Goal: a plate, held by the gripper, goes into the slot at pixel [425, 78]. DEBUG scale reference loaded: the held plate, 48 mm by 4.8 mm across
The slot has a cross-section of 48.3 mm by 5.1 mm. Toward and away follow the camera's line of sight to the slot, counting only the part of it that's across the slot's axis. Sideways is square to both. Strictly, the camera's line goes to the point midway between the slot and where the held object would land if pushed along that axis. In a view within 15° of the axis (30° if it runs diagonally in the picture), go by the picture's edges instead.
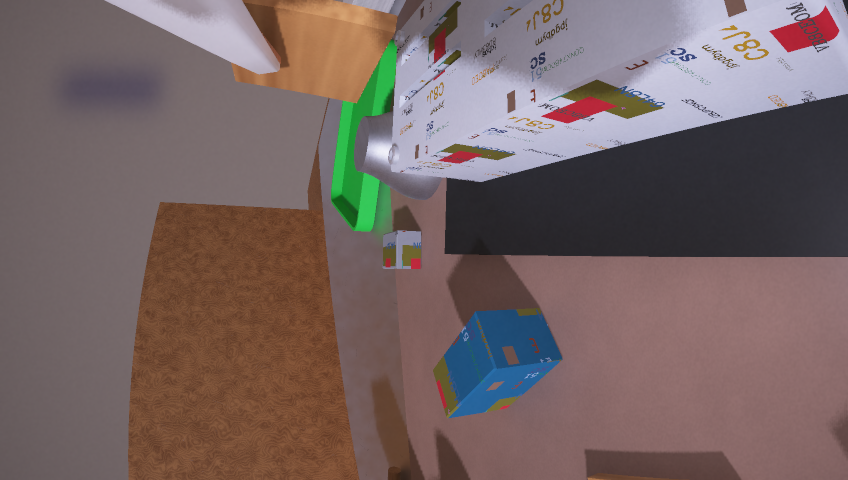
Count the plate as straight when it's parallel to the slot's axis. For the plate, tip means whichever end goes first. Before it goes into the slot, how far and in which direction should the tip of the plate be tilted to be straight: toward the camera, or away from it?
7° away from the camera

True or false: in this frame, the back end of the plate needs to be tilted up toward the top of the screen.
False

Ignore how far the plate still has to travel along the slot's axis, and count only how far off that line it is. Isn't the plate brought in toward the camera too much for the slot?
Yes

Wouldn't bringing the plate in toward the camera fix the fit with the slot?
No
